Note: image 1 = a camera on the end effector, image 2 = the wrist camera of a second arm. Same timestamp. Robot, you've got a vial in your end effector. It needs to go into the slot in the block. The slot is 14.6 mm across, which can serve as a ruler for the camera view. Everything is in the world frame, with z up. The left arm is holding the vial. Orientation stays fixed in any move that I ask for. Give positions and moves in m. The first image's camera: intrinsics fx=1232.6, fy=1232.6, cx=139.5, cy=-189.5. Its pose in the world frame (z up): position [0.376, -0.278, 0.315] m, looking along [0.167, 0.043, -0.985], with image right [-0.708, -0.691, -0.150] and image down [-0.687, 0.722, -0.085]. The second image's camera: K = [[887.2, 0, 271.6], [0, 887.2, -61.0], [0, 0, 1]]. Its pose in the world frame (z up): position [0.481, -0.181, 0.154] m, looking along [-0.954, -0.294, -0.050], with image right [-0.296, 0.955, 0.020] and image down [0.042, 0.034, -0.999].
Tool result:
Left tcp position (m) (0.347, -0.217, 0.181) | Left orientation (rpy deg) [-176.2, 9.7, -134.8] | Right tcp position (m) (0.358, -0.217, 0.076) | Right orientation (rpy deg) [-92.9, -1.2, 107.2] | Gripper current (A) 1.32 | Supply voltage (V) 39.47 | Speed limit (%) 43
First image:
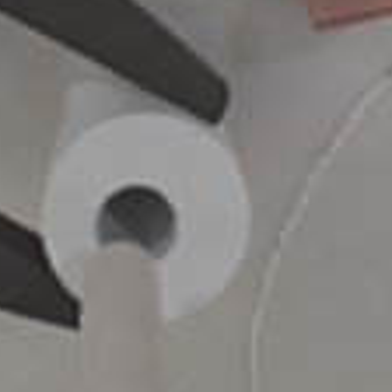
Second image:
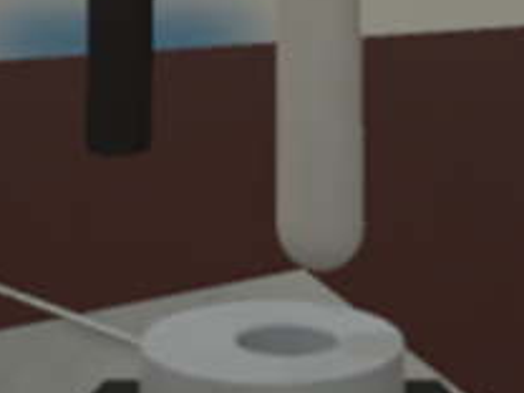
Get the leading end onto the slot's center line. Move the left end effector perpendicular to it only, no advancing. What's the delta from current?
(0.001, -0.005, 0.000)
